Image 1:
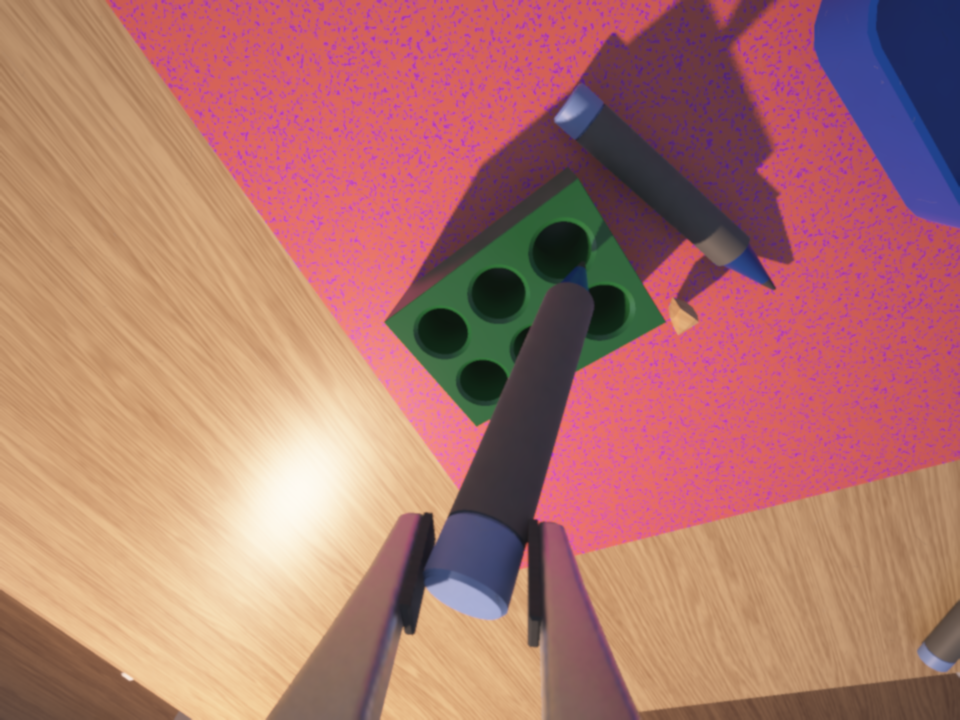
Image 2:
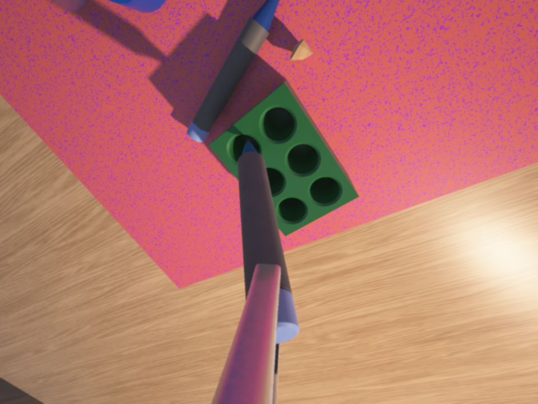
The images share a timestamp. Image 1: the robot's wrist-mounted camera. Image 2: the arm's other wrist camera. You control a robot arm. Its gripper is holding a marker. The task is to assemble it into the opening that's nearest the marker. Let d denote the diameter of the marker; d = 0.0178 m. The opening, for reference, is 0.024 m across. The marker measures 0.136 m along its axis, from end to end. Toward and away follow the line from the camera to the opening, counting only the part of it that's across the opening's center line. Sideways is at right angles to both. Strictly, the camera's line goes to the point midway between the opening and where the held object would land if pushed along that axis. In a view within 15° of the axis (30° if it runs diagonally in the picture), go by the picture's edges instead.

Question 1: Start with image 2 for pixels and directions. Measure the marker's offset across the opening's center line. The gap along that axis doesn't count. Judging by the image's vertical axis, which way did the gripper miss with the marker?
Up
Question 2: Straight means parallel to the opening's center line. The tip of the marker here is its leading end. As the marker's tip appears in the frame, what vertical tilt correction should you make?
Tip tilted down
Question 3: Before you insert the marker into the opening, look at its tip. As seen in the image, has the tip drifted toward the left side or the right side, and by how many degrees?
The left side, 12.8 degrees
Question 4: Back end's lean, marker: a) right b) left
a
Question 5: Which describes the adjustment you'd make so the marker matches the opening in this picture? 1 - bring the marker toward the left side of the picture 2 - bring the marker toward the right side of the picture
1
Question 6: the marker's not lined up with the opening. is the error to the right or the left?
to the right
